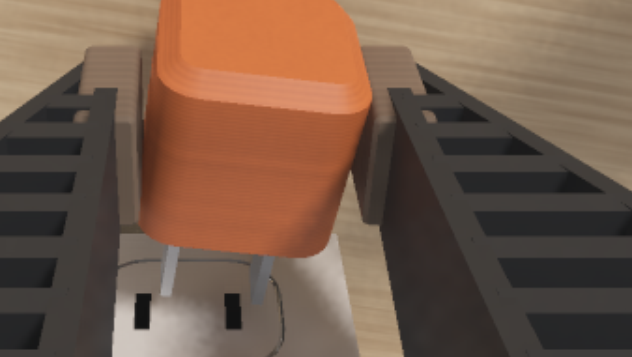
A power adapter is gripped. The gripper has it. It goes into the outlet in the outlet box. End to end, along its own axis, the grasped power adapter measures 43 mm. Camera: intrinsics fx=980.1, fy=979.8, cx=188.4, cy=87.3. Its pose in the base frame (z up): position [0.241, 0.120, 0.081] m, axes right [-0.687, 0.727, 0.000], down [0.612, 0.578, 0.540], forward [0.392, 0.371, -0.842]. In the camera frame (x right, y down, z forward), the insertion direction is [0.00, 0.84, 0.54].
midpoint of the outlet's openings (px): x=187, y=311
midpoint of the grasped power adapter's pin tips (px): x=210, y=285
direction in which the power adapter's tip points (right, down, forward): [-0.13, 0.80, 0.58]
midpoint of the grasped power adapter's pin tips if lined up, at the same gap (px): x=187, y=296
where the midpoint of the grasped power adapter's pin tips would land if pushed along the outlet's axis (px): x=210, y=300
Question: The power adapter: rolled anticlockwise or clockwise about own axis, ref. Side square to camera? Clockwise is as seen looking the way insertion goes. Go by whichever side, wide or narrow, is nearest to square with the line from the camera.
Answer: anticlockwise
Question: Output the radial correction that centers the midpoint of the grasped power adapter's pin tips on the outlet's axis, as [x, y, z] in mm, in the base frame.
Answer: [2.2, -2.3, 2.1]
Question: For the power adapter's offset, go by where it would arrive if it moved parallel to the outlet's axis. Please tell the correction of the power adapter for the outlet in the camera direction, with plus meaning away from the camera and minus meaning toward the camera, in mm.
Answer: -2.2 mm
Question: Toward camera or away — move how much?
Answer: 2.2 mm toward the camera.
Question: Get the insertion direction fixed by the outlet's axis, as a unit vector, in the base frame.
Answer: [0.73, 0.69, 0.00]
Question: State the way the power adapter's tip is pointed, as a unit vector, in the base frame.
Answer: [0.81, 0.58, -0.05]
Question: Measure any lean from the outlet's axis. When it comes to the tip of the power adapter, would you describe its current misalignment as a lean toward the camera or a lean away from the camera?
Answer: Away
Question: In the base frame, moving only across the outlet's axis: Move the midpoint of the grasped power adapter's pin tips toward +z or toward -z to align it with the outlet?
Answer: +z
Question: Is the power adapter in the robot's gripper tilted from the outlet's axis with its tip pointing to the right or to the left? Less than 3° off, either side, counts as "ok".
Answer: left
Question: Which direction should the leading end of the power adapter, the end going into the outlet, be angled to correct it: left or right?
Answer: right
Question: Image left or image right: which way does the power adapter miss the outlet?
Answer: Image right
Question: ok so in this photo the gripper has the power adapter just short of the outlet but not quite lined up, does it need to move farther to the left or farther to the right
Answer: farther to the left
